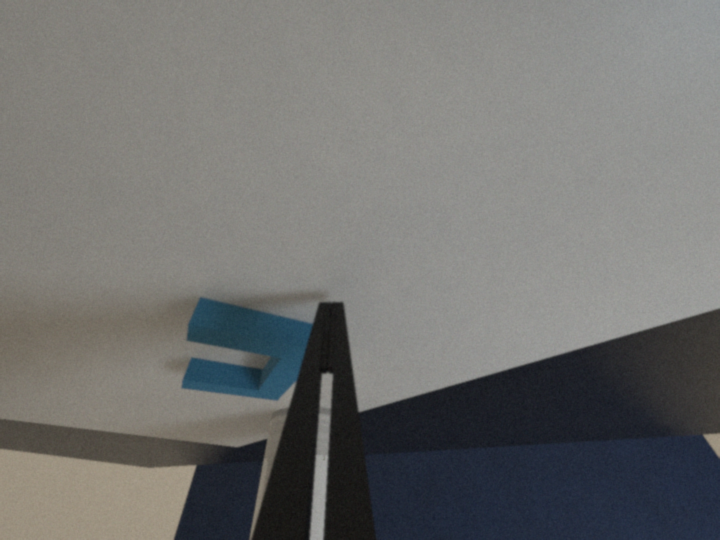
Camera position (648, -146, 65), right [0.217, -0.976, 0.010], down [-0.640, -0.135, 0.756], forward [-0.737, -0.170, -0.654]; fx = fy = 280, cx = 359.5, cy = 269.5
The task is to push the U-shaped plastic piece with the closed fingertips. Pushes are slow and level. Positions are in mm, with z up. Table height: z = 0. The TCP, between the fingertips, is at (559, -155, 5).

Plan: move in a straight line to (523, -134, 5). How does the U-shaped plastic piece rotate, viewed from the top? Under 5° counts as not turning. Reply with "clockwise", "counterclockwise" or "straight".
straight

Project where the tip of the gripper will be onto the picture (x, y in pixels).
(276, 342)

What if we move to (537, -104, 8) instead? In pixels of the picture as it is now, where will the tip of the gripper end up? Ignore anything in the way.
(197, 326)

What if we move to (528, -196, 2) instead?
(405, 343)
